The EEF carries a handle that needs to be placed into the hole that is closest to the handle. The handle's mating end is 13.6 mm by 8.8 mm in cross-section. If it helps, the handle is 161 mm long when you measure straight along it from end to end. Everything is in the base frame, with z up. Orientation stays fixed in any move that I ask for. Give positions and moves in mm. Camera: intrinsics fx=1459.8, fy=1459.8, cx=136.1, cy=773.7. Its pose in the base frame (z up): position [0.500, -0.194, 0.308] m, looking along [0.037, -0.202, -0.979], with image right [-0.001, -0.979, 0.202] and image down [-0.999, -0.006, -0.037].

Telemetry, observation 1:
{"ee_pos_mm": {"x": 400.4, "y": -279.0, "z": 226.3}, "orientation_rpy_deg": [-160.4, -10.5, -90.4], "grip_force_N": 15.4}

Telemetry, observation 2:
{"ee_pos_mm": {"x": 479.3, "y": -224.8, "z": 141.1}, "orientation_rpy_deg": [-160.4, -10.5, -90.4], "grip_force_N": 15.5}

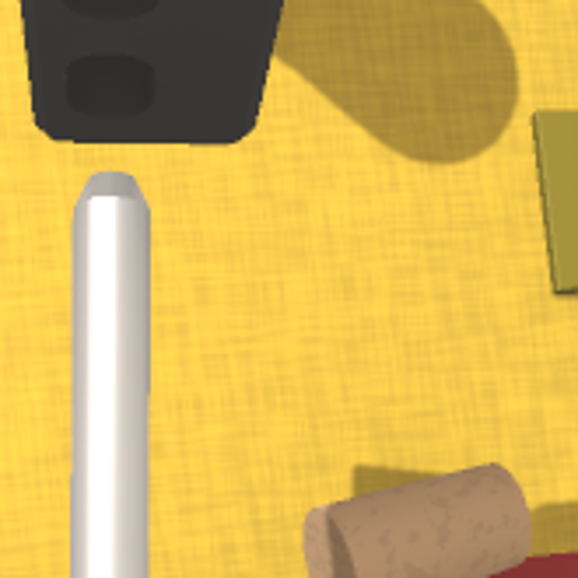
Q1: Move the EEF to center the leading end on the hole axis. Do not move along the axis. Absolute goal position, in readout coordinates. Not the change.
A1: {"x": 479.2, "y": -223.6, "z": 145.7}
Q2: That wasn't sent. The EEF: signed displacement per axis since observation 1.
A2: {"x": 78.9, "y": 54.2, "z": -85.2}
